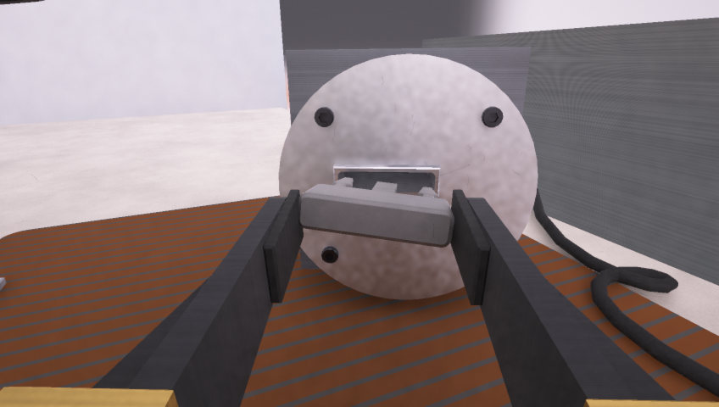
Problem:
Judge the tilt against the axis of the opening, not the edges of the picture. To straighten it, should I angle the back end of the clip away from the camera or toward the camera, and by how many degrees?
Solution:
Away from the camera, 9 degrees
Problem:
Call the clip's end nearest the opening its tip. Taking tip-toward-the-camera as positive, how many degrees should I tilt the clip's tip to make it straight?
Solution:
9 degrees
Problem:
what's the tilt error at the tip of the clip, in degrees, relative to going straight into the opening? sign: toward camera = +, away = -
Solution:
-9°
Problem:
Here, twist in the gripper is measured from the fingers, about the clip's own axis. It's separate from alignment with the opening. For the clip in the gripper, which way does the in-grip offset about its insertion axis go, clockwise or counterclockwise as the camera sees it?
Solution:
clockwise
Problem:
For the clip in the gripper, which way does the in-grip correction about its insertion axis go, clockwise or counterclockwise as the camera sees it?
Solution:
counterclockwise
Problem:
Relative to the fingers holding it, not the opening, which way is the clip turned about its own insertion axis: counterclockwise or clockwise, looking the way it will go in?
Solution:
Clockwise
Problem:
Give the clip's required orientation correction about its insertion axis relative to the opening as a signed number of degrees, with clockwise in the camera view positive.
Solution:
-5°
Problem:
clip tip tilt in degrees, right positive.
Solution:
4
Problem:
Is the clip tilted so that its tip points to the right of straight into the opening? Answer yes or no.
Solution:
yes
